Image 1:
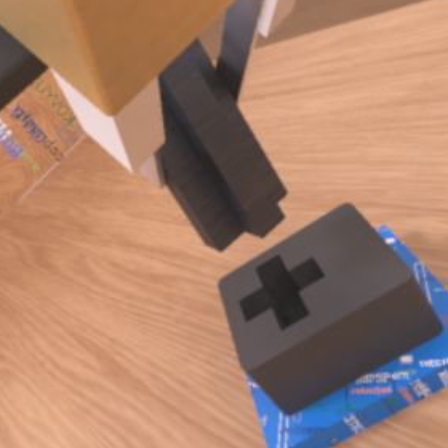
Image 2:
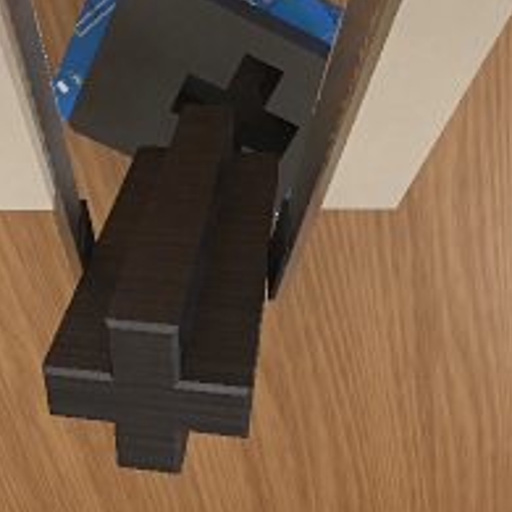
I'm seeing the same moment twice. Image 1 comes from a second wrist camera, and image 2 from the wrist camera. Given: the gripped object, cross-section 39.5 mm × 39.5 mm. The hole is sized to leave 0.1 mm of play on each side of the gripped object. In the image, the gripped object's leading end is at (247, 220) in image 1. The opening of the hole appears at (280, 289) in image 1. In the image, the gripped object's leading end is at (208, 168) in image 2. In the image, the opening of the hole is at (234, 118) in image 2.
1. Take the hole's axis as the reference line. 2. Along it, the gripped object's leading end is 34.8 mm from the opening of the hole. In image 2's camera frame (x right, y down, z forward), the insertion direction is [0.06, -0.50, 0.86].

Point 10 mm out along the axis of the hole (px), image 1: (269, 274)

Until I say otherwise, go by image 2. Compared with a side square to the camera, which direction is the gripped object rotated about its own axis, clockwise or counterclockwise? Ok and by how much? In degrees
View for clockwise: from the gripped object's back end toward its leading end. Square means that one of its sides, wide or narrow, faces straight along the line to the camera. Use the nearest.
Counterclockwise, 13 degrees
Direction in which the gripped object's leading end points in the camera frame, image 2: [0.18, -0.60, 0.78]

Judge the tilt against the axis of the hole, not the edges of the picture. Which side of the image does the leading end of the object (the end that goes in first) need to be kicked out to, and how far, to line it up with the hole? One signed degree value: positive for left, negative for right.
8°

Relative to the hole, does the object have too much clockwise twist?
No.
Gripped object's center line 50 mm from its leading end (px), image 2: (181, 271)
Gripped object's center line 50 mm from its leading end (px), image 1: (187, 122)
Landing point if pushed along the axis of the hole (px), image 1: (286, 272)
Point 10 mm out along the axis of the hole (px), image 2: (235, 128)

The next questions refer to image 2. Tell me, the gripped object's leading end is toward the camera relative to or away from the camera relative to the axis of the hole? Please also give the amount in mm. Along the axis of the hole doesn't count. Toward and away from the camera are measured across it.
Away, 3.1 mm

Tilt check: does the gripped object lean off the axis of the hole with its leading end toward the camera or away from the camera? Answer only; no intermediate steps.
Toward

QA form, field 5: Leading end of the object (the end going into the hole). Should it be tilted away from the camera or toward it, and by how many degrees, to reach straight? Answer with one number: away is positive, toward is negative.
7°

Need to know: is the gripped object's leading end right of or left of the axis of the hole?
Left

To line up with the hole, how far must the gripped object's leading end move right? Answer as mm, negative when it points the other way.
8.4
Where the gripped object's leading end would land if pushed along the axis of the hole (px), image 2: (209, 129)

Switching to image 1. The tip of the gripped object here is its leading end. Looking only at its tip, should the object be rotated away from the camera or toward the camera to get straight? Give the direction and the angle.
Away from the camera, 9°

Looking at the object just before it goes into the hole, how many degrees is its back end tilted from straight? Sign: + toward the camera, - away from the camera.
-9°
